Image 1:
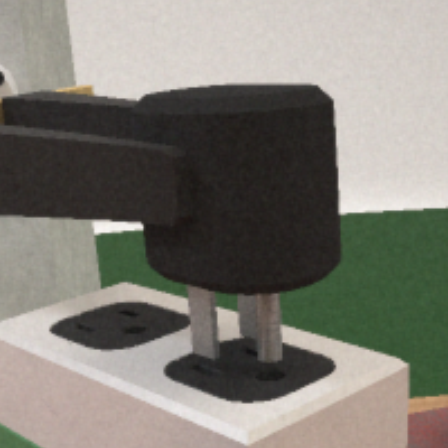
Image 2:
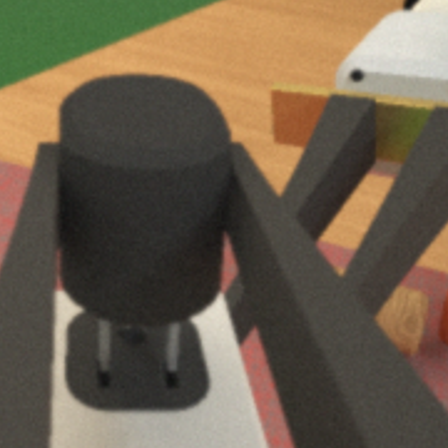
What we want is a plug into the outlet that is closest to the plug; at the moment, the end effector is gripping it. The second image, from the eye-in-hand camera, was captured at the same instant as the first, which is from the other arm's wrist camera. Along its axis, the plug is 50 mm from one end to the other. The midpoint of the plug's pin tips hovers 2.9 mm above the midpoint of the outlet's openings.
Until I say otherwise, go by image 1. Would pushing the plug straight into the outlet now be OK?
Yes. It's lined up and straight, so slide it straight in.
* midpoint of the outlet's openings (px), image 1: (249, 367)
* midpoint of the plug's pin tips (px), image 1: (248, 353)
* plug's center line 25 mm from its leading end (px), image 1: (239, 226)
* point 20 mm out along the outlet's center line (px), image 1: (242, 267)
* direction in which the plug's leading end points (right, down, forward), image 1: [0.11, 0.91, 0.40]
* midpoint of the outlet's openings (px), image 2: (134, 354)
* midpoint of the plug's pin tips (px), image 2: (135, 341)
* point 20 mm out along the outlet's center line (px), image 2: (137, 267)
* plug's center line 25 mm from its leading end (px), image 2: (138, 231)
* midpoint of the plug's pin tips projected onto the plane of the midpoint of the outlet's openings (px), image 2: (134, 353)
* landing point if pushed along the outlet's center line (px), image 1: (249, 367)
